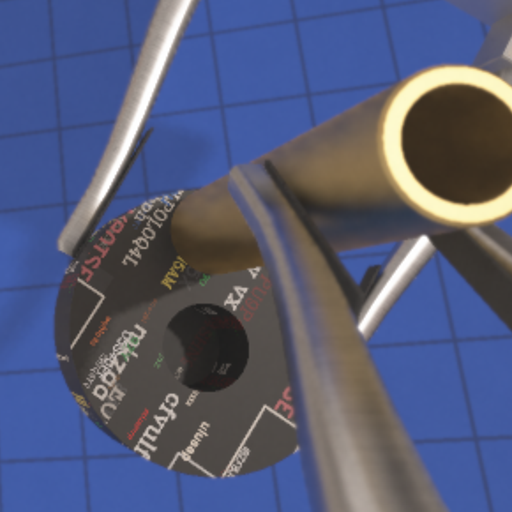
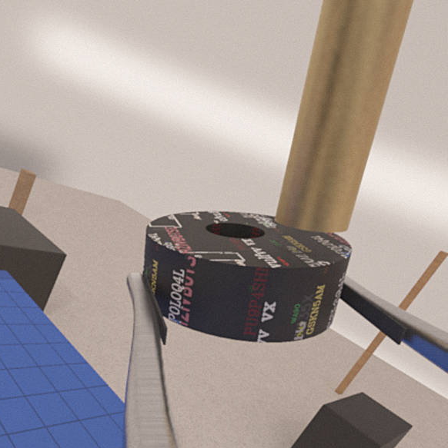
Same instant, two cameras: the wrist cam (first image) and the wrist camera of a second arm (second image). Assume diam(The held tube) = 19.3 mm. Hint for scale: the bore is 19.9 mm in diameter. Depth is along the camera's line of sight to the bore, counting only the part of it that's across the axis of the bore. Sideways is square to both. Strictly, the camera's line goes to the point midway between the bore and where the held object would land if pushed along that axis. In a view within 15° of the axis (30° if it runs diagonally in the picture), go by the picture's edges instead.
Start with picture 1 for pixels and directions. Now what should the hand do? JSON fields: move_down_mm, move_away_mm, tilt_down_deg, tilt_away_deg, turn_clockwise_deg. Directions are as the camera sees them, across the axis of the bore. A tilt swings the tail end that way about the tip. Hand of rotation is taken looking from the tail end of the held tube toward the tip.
{"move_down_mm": 25.5, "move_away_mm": -3.0, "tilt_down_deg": 0, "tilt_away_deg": 2, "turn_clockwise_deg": 0}
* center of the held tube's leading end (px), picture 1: [213, 231]
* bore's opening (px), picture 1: [205, 347]
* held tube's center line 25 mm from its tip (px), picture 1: [248, 219]
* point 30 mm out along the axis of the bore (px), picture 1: [252, 351]
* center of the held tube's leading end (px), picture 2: [310, 223]
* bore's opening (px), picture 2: [234, 230]
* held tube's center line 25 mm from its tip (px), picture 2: [332, 135]
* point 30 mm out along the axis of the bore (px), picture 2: [248, 141]
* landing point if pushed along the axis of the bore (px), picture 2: [304, 250]
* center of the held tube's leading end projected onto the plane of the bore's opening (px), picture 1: [202, 234]

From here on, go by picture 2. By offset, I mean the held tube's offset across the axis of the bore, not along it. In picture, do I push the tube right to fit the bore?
No

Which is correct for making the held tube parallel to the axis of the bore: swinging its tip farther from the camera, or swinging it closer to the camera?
farther

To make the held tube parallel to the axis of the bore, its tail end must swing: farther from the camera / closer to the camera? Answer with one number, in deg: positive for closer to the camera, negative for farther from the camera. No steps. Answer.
2
